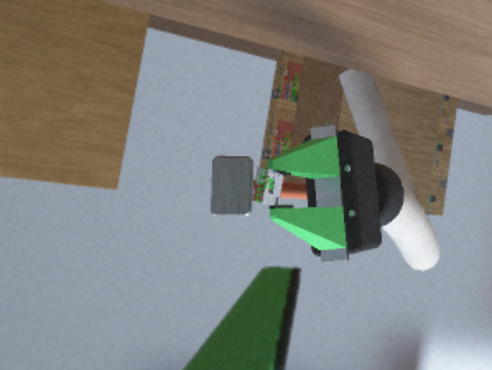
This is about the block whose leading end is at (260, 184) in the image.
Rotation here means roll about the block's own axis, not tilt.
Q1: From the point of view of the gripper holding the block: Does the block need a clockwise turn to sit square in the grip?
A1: yes

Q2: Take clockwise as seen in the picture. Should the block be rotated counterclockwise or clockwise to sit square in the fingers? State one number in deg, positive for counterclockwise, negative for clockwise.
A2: 13.8
